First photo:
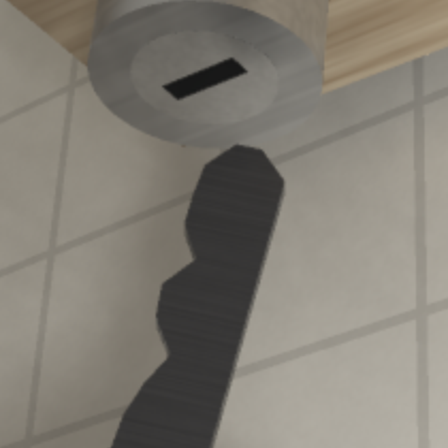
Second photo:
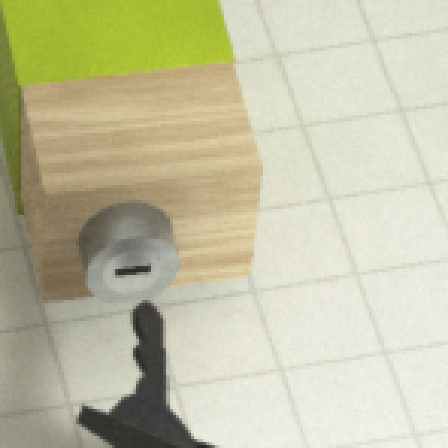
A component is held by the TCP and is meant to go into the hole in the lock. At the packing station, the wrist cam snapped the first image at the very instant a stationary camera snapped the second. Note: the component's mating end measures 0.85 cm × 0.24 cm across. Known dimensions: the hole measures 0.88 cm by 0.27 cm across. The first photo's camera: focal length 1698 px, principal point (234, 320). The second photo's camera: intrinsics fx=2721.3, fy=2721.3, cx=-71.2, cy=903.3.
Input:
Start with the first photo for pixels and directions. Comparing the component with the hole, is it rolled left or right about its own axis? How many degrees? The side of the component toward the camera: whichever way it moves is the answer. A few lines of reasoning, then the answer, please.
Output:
Across its leading end, its midline runs from (236, 150) to (262, 156)
Matched to the hole, that would run from (238, 155) to (259, 151)
So it's rolled about 37° right
Answer: 37 degrees right

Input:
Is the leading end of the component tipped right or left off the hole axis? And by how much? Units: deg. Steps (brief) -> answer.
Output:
Leading end at (249, 153)
30 mm back along its center line: (167, 429)
If it were straight, that would be at (221, 433)
The difference has a component of 54.2 px left
At about 11.4 px/mm, that's 54.2 / 11.4 = 4.8 mm
Its rear end leans asin(4.8 / 30) = 9° that way, so its leading end points right
Answer: 9 degrees right

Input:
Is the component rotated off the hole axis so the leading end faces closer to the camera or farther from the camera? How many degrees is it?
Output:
3 degrees closer

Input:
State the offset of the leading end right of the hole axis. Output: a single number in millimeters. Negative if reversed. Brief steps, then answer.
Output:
Leading end at (249, 153), hole at (204, 78)
Gap along the axis ≈ 6.7 mm
Pushed straight in, it lands at (254, 97)
Its miss has a component of 51.7 px right
Scale that way ≈ 10.25 px/mm
Offset = 51.7 / 10.25 = 5.0 mm
Answer: 5.0

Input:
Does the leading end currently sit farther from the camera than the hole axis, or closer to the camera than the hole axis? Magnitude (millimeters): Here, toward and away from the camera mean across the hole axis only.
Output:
2.1 mm farther

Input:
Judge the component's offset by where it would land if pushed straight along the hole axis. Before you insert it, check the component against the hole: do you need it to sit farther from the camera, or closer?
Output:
Closer
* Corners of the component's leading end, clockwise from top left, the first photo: (236, 143), (262, 149), (261, 162), (236, 157)
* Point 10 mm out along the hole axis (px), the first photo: (194, 163)
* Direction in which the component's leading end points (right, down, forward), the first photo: [0.24, -0.86, 0.46]
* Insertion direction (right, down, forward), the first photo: [0.08, -0.86, 0.50]
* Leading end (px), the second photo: (146, 304)
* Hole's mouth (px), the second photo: (132, 271)
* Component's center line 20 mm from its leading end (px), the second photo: (149, 364)
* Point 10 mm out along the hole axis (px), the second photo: (140, 302)
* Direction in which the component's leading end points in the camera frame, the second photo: [0.01, -0.83, 0.56]
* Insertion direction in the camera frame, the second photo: [-0.14, -0.85, 0.50]
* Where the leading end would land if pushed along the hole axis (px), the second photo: (141, 284)
